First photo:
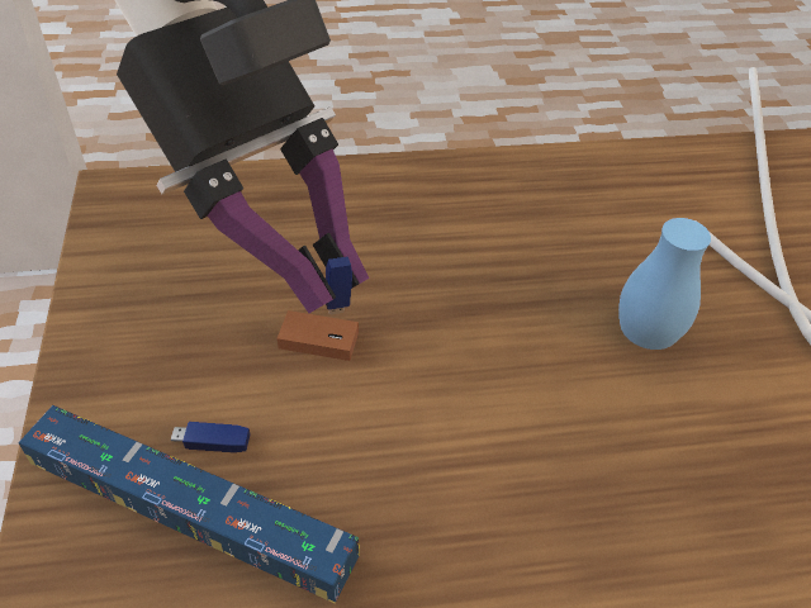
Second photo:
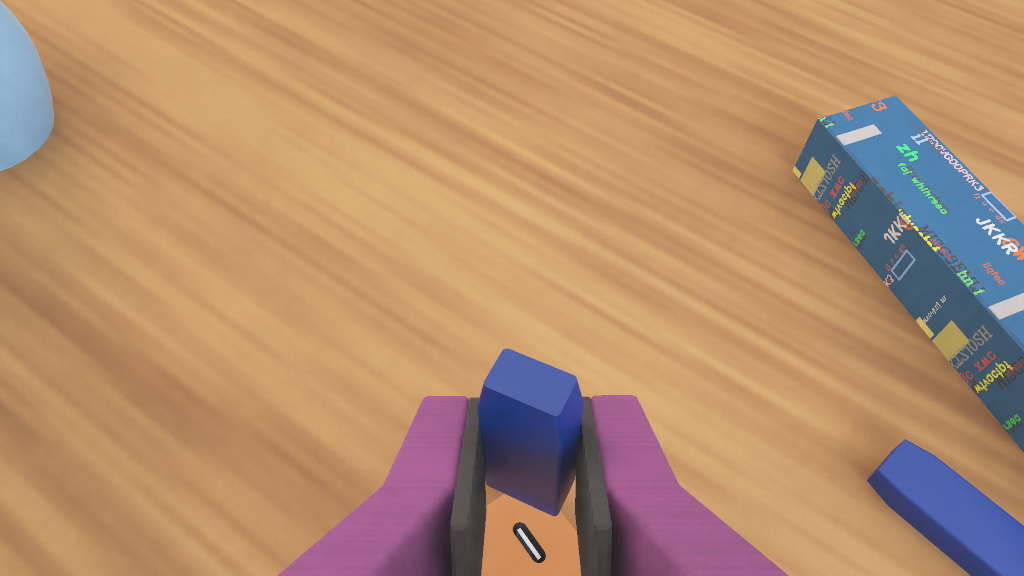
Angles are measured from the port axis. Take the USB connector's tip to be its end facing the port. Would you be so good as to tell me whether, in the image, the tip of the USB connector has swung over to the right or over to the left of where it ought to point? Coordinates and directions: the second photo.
It has swung 3° over to the right.
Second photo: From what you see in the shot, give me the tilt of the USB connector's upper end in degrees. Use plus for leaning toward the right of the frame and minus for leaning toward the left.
-3°
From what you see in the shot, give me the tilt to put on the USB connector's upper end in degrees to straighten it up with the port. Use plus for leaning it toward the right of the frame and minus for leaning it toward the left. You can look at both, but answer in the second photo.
3°
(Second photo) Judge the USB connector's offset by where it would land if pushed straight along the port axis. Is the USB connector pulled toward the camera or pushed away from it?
pushed
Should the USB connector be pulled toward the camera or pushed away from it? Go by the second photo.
pulled
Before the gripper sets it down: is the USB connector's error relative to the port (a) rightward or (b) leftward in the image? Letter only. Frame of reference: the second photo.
b
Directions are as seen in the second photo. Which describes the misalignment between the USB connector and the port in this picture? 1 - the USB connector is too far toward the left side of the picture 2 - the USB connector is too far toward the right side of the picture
1
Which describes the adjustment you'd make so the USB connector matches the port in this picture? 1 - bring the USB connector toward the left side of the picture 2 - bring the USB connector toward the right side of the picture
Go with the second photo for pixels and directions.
2
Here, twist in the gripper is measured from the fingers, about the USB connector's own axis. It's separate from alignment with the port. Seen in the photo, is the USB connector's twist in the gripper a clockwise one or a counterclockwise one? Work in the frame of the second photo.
It's a clockwise twist.
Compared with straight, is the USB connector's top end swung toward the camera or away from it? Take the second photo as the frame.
The top end is swung away from the camera.
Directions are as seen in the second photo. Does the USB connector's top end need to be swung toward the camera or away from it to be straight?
The top end needs to be swung toward the camera.
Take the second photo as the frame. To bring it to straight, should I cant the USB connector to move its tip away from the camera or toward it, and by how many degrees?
Tip away from the camera, 3°
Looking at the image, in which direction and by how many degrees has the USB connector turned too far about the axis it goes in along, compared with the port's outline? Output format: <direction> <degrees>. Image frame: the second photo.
counterclockwise 28
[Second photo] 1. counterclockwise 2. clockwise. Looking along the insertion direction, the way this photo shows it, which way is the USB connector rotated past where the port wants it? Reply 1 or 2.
1
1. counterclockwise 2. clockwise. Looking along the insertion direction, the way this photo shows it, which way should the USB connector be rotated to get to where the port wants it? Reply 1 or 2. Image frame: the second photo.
2
